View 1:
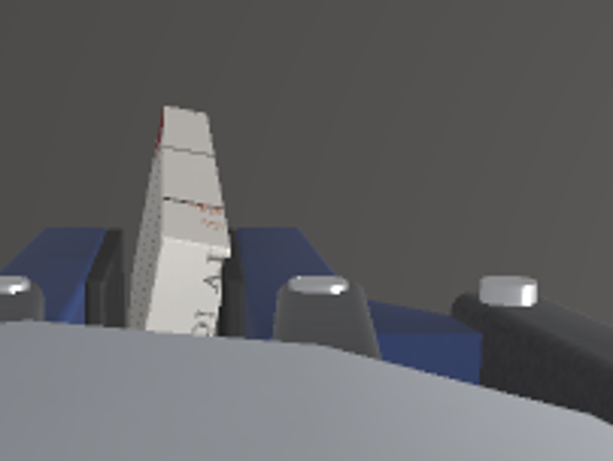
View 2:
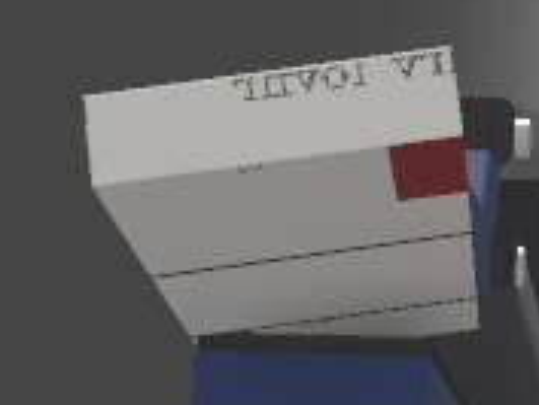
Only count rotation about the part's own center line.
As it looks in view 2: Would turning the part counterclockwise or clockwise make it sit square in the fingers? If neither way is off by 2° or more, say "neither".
Clockwise

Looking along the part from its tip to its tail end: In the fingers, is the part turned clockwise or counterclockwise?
Counterclockwise

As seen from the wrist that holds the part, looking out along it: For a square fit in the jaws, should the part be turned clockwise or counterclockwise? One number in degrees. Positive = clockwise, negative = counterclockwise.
-11

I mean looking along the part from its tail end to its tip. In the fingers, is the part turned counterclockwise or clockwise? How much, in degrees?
11° clockwise
